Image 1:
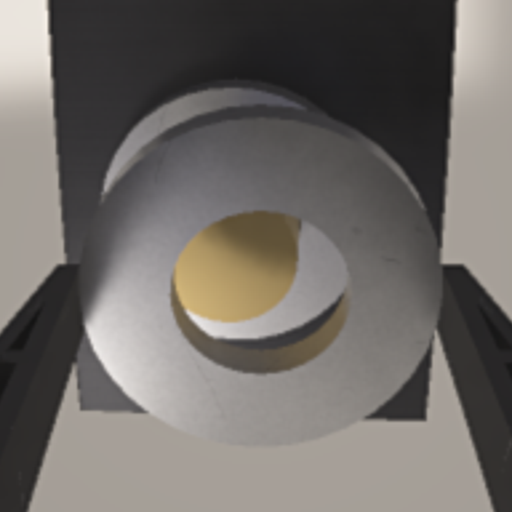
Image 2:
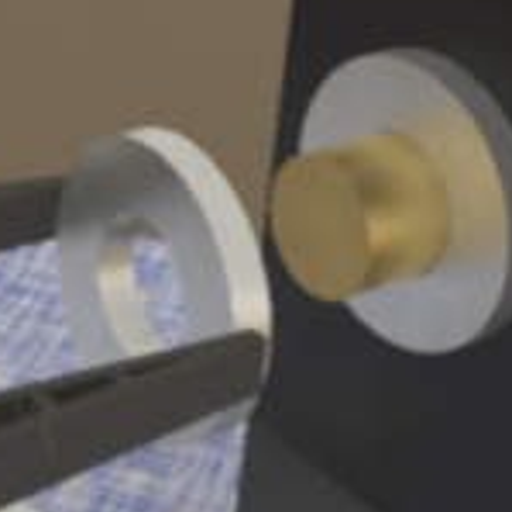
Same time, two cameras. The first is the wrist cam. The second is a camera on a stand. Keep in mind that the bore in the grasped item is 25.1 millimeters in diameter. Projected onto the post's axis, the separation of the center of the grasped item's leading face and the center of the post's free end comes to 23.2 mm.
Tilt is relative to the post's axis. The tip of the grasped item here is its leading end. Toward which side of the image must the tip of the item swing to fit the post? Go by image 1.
Right
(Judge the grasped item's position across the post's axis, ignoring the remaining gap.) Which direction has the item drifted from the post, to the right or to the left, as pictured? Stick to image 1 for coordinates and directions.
It has drifted to the right.
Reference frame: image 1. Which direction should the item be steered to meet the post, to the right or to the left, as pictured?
It should be steered to the left.
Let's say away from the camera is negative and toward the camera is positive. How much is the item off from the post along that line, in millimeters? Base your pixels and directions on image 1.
+9.0 mm
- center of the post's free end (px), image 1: (225,258)
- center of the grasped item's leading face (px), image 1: (260,274)
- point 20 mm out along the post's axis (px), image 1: (214,311)
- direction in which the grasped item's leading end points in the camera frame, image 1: [0.00, -0.42, 0.91]
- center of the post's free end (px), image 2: (319,227)
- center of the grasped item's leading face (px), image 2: (176,282)
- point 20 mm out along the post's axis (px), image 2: (225,254)
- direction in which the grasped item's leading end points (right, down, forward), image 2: [0.85, -0.13, 0.51]
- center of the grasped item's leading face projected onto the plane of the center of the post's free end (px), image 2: (284,250)
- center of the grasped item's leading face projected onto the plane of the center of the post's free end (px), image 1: (268,216)
